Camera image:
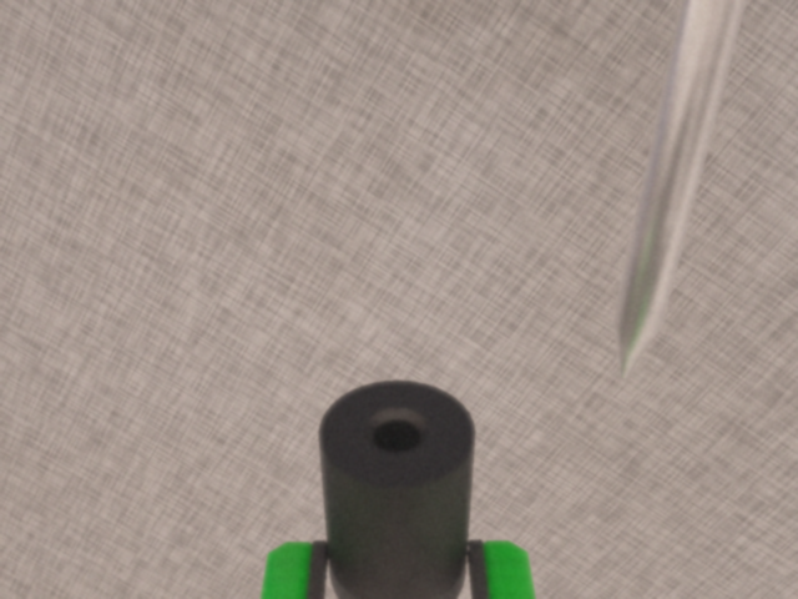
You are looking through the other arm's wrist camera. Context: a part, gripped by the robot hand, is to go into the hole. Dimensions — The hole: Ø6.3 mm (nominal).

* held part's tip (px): (624,375)
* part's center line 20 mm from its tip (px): (657,237)
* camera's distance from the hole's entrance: 10.4 cm
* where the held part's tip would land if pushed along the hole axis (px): (615,418)
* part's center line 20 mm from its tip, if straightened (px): (651,238)
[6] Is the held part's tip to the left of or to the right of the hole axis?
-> right
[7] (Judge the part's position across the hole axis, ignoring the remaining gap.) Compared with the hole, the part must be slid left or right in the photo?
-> Left
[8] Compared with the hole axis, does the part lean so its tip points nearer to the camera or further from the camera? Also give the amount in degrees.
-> 1 deg nearer
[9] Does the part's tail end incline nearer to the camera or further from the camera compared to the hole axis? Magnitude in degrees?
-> 1 deg further
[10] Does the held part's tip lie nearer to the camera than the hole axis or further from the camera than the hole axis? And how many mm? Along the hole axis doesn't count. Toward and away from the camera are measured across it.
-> 7.3 mm further
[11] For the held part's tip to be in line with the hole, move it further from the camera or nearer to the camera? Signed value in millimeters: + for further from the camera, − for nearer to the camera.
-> -7.3
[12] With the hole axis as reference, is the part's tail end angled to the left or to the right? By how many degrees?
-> 2 deg right
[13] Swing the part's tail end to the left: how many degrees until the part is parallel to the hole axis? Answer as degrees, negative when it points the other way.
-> 2
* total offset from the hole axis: 29.2 mm
